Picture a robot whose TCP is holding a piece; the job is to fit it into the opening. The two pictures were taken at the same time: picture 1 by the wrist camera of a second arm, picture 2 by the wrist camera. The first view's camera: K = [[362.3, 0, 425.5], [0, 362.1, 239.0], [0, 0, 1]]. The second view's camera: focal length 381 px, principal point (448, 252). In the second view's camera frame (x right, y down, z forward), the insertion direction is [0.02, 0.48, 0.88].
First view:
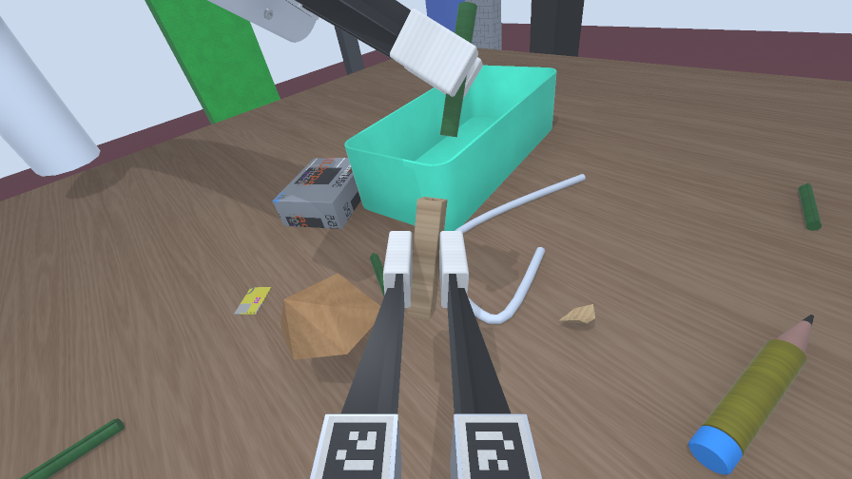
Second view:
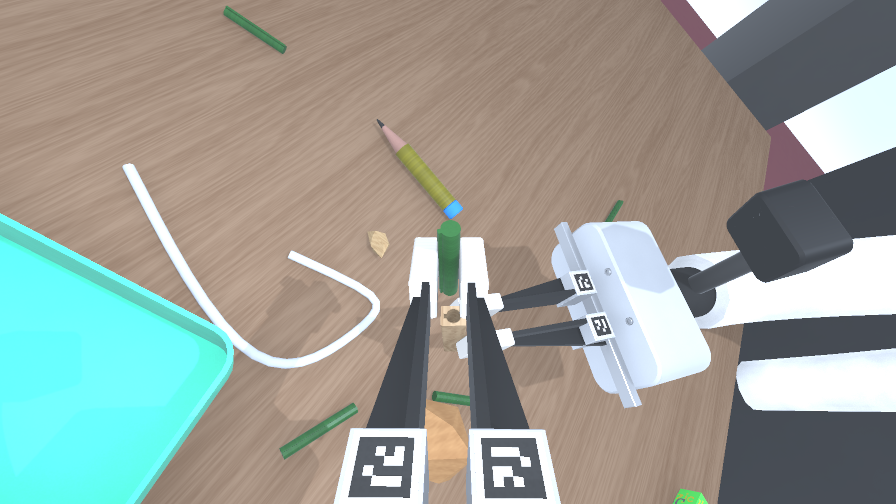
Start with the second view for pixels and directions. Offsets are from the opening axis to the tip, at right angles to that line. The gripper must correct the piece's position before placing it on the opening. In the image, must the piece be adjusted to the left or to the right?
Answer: To the right
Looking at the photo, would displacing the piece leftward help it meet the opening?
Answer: No
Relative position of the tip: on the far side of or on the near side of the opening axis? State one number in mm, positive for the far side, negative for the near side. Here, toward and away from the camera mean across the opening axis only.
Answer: 4
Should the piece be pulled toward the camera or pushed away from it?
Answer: pulled
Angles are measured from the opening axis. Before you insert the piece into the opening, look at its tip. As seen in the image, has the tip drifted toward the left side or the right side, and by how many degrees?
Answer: The left side, 2 degrees
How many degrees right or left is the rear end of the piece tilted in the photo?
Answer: 2° right.
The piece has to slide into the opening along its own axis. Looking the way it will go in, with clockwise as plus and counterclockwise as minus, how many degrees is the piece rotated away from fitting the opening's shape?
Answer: -17°
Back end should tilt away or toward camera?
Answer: toward
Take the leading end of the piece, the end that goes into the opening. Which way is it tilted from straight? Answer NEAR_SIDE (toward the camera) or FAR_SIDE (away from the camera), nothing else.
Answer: NEAR_SIDE
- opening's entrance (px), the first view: (432, 199)
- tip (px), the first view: (448, 135)
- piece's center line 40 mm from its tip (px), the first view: (464, 31)
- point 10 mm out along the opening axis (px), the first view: (435, 176)
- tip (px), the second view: (449, 288)
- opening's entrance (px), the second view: (453, 315)
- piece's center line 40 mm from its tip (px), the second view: (450, 242)
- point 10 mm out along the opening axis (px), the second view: (453, 309)
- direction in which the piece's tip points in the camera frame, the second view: [0.00, 0.52, 0.85]
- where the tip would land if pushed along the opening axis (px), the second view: (450, 308)
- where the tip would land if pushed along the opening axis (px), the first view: (441, 200)
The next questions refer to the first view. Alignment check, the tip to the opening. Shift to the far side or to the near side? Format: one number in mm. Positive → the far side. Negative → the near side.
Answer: -1
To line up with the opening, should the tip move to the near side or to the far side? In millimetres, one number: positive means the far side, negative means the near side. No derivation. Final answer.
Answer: -1
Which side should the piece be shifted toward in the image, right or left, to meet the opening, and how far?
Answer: Left, 4 mm
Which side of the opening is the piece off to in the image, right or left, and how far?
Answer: Right, 4 mm
